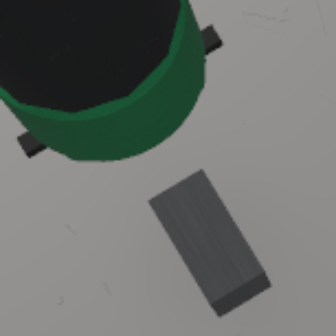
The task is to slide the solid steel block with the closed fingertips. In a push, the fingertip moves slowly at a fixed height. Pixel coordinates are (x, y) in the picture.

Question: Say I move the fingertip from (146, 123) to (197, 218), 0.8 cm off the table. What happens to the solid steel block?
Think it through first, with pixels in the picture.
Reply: In the picture, it goes mostly down.
The center of mass is at (210, 244). Projected to the push's height, it's at (213, 248).
The push's line passes through the center of mass.
Pushing down, through the center of mass, slides it with almost no turn.
Answer: It slides along with almost no turn.
